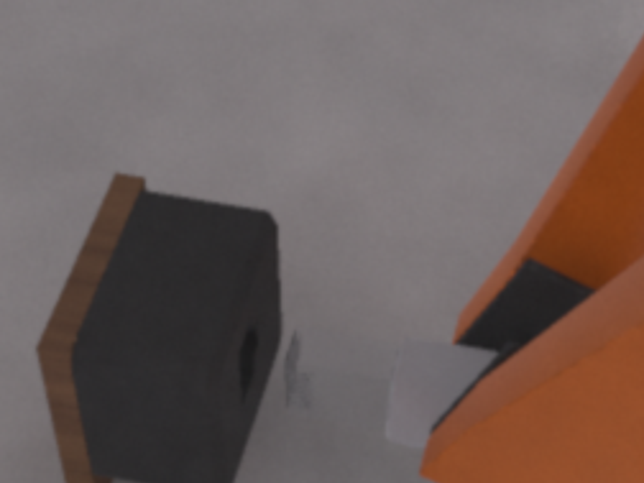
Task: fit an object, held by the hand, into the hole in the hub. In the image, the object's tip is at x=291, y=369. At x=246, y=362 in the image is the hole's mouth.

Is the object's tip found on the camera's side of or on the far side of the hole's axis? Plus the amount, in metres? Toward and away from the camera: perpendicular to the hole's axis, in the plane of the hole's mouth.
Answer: camera's side, 0.0011 m
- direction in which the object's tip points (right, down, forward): [-0.97, -0.18, 0.18]
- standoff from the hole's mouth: 0.0067 m
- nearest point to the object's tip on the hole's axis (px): x=292, y=370
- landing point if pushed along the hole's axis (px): x=245, y=361
